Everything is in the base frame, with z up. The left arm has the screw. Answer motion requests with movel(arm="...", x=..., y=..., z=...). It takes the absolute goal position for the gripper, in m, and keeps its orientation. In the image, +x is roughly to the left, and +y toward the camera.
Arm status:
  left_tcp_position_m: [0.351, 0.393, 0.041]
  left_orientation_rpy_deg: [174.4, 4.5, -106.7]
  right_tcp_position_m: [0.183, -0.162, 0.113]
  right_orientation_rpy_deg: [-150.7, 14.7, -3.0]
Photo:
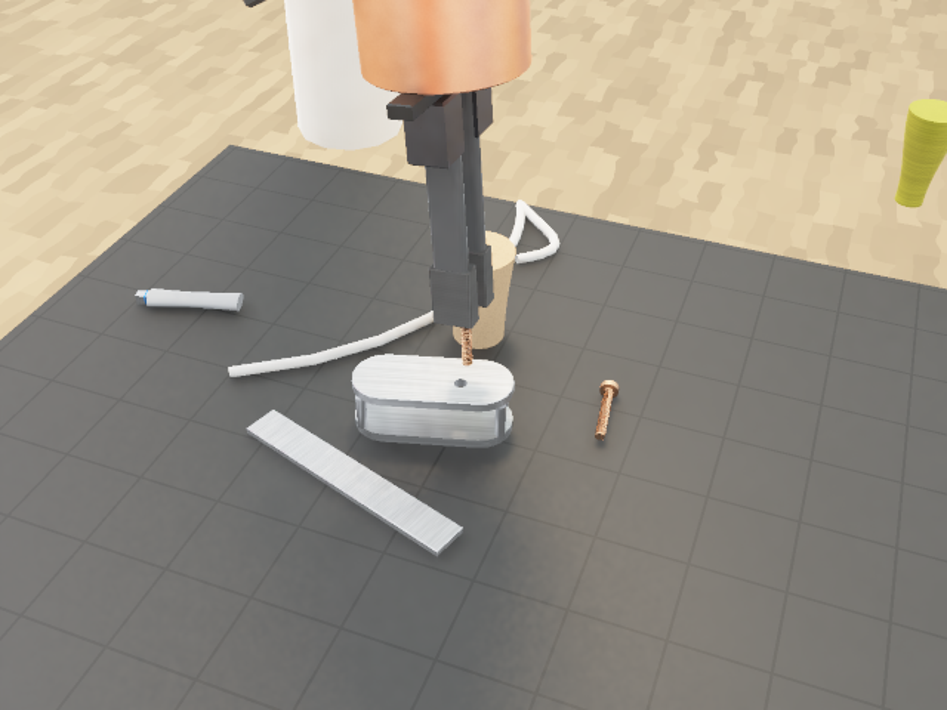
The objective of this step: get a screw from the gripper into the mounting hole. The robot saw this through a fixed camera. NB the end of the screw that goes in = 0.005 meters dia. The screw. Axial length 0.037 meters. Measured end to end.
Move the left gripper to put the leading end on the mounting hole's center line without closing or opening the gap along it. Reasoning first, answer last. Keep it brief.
Now at [0.351, 0.393, 0.041]
Move by [0.003, 0.000, 0.000]
x: 0.351 + 0.003 = 0.354
y: 0.393 + 0.000 = 0.393
z: 0.041 + 0.000 = 0.041
=> movel(arm="left", x=0.354, y=0.393, z=0.041)
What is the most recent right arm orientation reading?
[-150.7, 14.7, -3.0]
